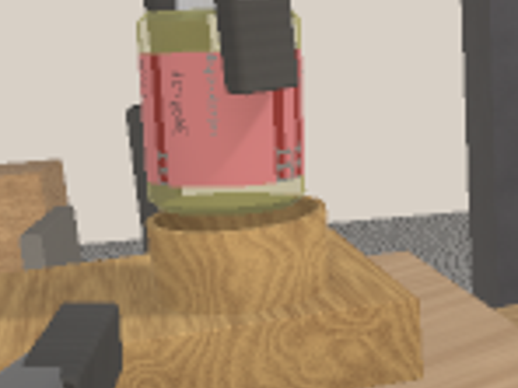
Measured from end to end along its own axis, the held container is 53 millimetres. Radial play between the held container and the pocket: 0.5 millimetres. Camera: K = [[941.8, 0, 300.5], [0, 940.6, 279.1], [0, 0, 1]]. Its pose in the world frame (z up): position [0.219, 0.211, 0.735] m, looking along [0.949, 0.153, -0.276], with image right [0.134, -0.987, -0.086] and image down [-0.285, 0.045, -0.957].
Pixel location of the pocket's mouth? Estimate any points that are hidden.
x=236, y=212
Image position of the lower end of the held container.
x=227, y=203
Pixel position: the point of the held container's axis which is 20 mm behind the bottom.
x=223, y=112
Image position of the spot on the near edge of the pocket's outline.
x=238, y=229
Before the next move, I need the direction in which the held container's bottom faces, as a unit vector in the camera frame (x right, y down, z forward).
[0.03, 0.97, 0.25]
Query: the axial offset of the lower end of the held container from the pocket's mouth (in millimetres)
1.1 mm
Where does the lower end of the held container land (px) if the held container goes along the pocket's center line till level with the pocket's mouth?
x=228, y=207
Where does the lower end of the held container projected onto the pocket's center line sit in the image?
x=235, y=207
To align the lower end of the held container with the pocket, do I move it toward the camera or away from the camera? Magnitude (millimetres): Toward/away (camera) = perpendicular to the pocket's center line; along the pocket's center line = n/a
Can't tell exactly from this view: probably between 13.0 mm toward and 3.0 mm away. A closer look or another angle would help.
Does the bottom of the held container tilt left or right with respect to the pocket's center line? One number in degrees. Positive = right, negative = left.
-3.4
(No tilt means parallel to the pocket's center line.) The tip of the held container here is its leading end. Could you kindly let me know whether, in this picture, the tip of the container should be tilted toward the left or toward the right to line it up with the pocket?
The tip should be tilted toward the right.
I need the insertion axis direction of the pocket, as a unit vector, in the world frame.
[0.00, 0.00, -1.00]
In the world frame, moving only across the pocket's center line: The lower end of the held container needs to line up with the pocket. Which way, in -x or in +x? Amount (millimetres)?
Hard to tell from this view: somewhere between 14.0 mm -x and 3.0 mm -x. I'd look again from closer, or from another side.
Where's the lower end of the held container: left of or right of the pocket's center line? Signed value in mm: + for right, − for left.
-1.7
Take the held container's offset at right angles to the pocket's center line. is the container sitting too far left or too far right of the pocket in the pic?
too far left
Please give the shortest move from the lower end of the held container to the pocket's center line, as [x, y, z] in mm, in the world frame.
[-5.0, -2.8, 0.0]
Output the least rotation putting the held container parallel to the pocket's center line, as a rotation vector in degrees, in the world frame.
[-3, -2, 0]
